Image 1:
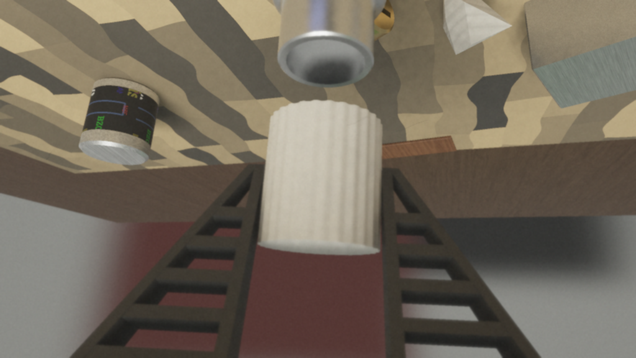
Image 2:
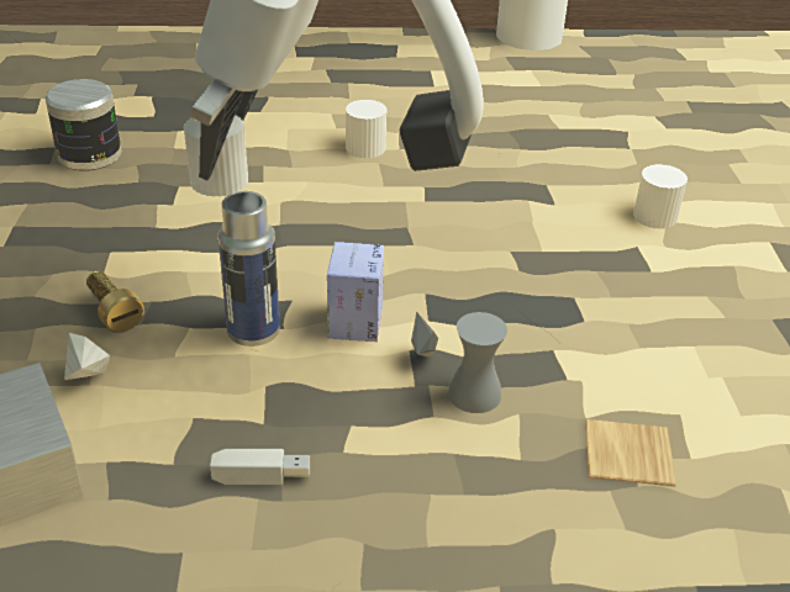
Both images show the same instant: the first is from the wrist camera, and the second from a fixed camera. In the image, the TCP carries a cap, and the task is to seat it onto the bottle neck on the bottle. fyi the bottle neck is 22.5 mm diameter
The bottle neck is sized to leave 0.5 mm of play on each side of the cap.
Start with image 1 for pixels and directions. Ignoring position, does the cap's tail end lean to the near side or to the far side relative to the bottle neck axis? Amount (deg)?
far side, 1°
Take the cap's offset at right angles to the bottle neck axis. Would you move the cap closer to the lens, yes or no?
Yes
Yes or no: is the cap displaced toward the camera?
No
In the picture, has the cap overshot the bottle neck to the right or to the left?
It has overshot to the right.
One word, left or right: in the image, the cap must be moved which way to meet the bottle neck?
left
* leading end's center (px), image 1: x=325, y=126
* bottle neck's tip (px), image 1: x=325, y=64
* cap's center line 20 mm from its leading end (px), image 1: x=321, y=203
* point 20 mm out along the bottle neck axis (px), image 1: x=321, y=143
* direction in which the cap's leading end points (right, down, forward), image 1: [0.06, -0.96, 0.29]
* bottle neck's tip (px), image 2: x=243, y=202
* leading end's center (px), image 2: x=219, y=181
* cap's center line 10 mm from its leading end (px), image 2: x=217, y=163
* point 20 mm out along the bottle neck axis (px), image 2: x=241, y=167
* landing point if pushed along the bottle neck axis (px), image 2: x=221, y=199
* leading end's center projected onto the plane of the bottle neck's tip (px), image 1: x=327, y=89
